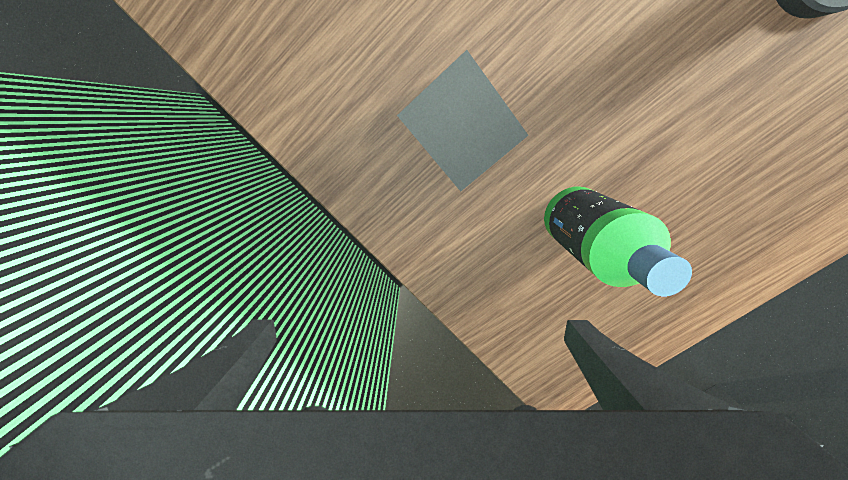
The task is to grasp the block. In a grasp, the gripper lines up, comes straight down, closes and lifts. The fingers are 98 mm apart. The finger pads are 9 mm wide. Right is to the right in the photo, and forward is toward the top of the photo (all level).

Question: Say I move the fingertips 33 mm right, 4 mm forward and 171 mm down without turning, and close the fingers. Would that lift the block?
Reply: No
